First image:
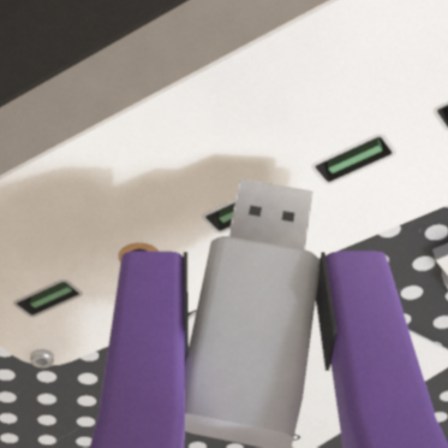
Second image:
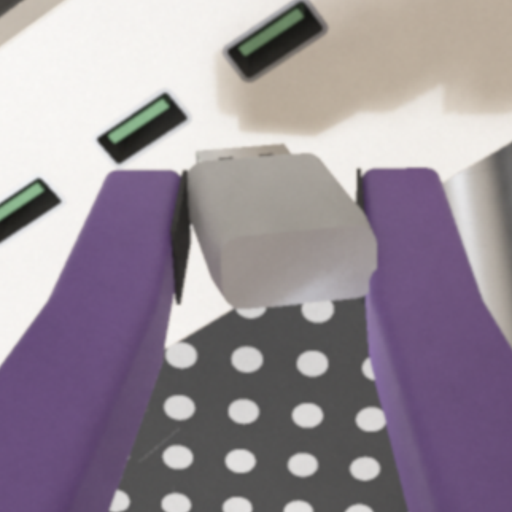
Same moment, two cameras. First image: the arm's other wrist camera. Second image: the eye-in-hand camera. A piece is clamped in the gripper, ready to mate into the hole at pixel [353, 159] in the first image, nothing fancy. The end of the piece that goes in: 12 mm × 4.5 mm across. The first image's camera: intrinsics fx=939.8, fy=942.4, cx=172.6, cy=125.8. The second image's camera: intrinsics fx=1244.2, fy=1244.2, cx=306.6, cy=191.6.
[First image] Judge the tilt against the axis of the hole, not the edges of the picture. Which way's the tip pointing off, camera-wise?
Toward the camera.
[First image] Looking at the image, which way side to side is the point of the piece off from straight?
Right
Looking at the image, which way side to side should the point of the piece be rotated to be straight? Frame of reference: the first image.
Left
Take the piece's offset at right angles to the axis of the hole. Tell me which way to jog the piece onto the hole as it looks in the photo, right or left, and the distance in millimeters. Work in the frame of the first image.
Right, 13 millimeters
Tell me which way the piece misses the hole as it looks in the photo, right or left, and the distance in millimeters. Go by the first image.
Left, 13 millimeters
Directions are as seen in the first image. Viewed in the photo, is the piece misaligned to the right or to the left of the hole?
Left
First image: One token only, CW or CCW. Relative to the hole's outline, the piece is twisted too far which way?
CW
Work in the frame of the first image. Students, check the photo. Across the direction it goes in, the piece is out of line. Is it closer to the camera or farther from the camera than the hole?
Closer
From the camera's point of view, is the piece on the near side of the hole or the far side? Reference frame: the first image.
The near side.
